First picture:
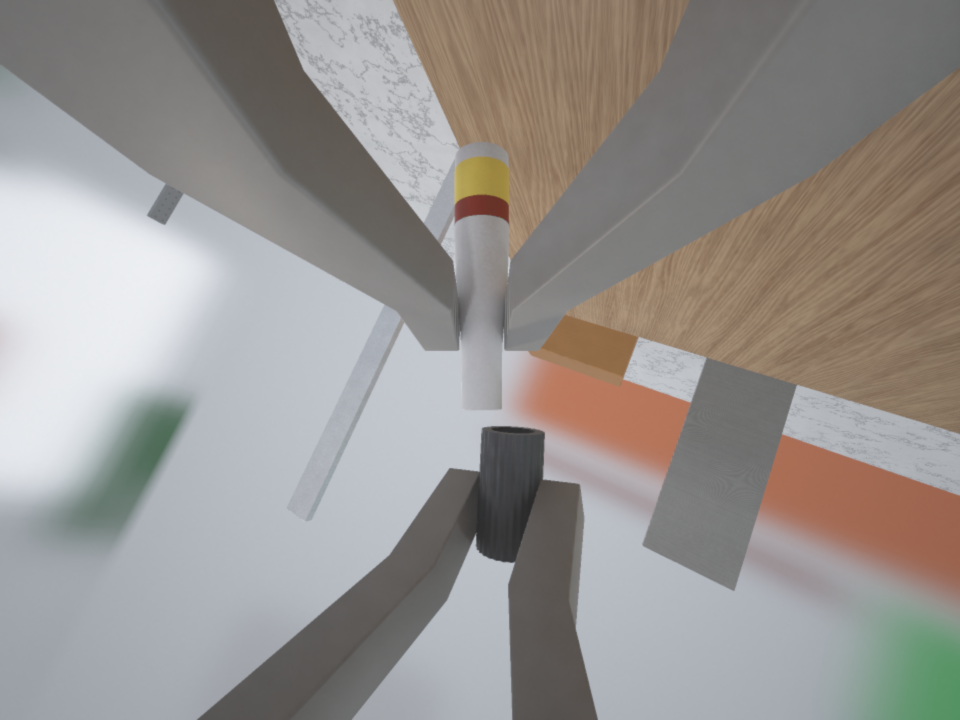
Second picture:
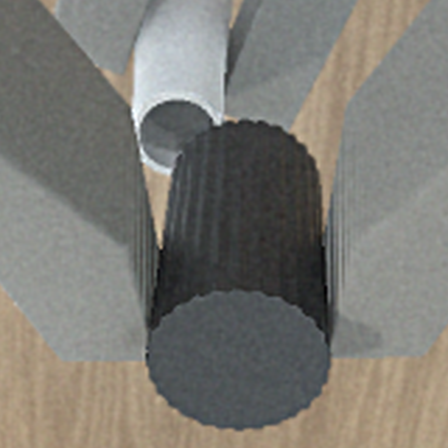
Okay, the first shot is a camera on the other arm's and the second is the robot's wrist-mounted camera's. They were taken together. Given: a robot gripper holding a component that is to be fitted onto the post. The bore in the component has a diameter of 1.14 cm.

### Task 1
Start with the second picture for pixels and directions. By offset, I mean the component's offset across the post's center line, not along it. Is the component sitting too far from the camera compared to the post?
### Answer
Yes
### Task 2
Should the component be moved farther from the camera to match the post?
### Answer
No
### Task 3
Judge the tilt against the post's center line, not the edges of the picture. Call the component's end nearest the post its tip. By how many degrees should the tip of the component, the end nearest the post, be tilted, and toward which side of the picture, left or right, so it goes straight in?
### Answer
3° to the left
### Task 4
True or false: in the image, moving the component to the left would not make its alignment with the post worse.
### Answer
True
